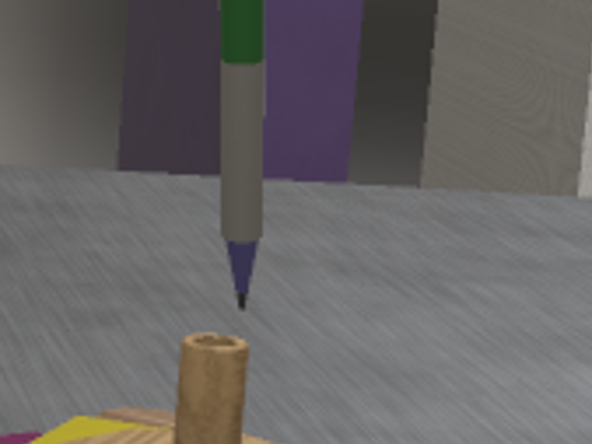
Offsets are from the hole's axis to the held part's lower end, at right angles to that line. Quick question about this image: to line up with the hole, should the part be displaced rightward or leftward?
It should be displaced leftward.
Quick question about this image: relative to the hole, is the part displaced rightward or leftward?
It's displaced rightward.
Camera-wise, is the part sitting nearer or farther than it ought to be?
farther
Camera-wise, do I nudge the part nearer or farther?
nearer
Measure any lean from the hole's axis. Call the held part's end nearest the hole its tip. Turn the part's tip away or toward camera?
toward
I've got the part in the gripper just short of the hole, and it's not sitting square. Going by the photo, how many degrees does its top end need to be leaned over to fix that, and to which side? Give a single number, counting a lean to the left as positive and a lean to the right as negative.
-4°
